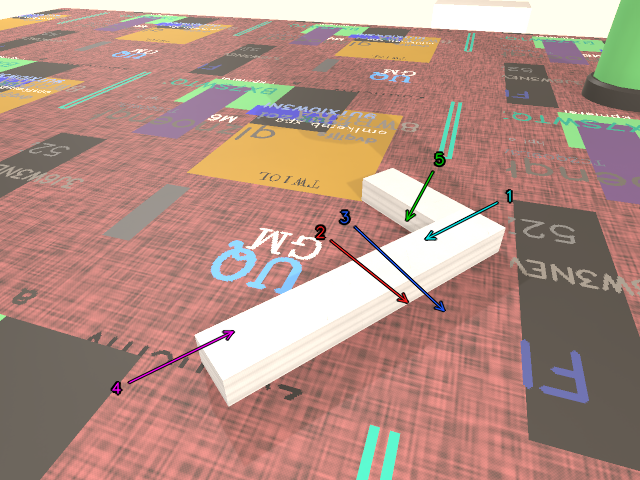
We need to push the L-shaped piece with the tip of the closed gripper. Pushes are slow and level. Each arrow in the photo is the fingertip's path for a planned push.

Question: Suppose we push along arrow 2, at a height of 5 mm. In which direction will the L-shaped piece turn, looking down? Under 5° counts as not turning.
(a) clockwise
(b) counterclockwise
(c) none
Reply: b

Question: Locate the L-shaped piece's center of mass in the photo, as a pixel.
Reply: [384, 259]
